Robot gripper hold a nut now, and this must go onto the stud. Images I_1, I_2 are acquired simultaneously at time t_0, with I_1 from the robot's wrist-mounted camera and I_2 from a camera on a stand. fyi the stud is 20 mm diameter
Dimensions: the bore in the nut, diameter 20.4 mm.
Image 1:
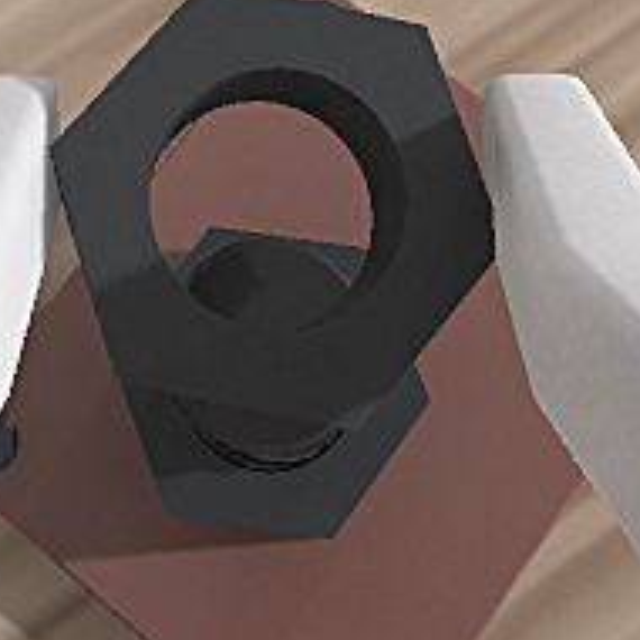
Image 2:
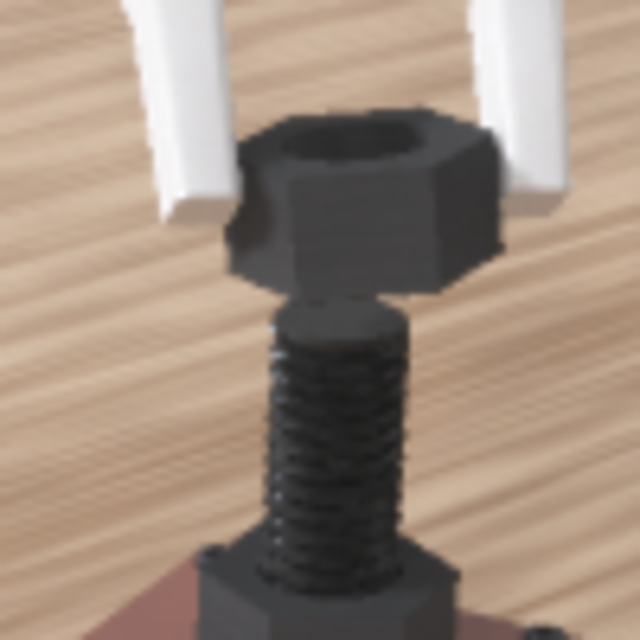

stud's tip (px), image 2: (341,316)
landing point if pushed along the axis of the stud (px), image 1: (259,236)
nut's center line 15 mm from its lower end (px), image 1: (276,199)
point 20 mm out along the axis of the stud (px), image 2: (347,177)
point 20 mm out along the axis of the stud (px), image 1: (268,318)
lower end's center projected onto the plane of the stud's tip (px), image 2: (362,341)
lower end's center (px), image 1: (258,216)
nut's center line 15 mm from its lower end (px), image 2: (358,155)
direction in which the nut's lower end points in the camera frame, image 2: [0.06, 0.94, 0.34]

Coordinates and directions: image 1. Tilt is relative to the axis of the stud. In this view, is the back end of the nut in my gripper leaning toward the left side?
No

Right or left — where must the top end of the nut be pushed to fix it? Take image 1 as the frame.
It must be pushed to the left.
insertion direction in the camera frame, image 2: [-0.06, 0.92, 0.39]

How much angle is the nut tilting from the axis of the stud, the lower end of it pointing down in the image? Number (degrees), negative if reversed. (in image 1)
-5

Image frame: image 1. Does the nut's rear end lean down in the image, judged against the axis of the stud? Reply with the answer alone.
yes
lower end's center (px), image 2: (366,264)
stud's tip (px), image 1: (268,343)

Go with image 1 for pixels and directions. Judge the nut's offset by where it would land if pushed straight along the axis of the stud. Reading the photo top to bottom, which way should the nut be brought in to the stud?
Toward the bottom

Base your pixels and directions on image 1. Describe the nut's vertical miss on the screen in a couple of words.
Too far up
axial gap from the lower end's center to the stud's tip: 0.0111 m

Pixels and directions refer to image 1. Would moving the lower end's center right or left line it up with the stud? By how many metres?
right, 0.0009 m
